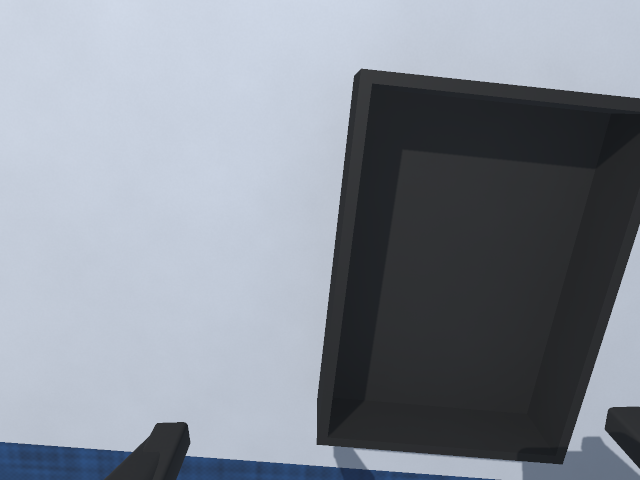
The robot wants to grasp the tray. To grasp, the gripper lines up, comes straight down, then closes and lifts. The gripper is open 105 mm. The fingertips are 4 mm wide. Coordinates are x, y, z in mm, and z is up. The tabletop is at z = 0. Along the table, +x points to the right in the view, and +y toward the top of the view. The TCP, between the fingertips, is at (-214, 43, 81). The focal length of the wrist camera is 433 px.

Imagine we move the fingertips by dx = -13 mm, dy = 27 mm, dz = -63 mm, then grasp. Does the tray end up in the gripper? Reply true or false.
true

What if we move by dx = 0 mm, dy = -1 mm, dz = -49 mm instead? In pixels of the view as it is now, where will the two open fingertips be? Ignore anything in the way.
(228, 338) and (518, 327)

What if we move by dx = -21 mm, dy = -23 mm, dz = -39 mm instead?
(167, 407) and (463, 397)

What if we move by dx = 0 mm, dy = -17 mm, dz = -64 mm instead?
(238, 354) and (497, 344)
